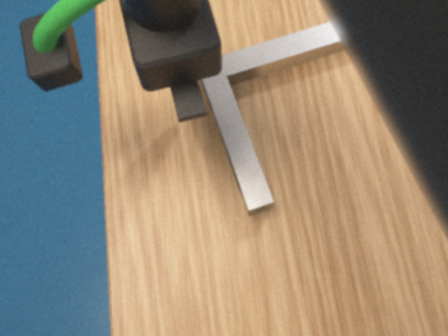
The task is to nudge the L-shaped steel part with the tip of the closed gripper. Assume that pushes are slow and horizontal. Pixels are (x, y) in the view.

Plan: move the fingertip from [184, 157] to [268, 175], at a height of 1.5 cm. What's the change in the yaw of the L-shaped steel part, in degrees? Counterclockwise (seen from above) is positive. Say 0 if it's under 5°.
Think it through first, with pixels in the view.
In the view, it goes mostly right.
The center of mass is at [268, 87].
The push's line passes below the center of mass.
Pushing right, below the center of mass, turns it counterclockwise.
Answer: 16
